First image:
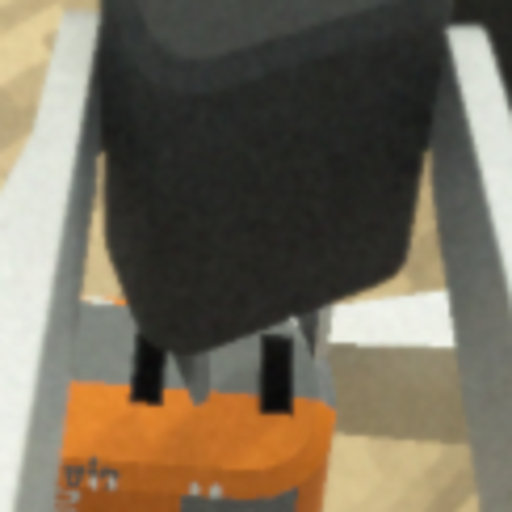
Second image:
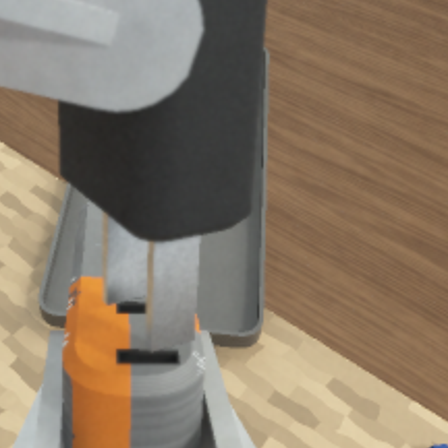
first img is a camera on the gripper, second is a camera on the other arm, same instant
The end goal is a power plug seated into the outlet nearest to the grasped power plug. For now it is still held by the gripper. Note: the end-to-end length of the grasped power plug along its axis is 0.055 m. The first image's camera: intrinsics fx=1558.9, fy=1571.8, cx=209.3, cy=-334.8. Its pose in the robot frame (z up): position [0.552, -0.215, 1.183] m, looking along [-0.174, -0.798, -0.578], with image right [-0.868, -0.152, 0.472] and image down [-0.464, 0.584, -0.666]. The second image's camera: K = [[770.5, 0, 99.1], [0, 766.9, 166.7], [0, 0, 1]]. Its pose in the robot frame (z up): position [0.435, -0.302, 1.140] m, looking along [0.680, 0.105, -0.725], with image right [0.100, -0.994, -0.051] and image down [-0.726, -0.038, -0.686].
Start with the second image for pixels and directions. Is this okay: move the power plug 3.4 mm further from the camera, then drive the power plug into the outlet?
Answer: Not yet. Roll the power plug 26.1° clockwise, as seen from its back end. Then make that move, and slide it straight in.
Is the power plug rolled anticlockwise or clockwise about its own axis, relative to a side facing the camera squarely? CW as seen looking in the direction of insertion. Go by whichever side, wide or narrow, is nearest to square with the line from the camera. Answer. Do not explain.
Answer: anticlockwise
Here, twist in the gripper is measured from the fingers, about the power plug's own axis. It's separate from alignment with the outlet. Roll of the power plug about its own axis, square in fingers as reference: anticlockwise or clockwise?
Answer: anticlockwise
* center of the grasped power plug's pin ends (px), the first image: [248, 353]
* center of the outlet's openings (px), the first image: [212, 369]
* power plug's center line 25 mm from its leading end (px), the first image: [260, 198]
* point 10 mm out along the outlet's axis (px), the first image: [215, 312]
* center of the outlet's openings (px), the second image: [145, 331]
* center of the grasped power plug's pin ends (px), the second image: [146, 321]
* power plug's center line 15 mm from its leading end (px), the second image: [148, 218]
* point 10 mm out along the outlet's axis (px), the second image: [147, 266]
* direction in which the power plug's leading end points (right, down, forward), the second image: [0.00, 0.94, 0.34]
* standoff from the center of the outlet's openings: 3.6 mm
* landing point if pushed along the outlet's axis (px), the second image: [145, 344]
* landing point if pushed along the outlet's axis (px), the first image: [247, 373]
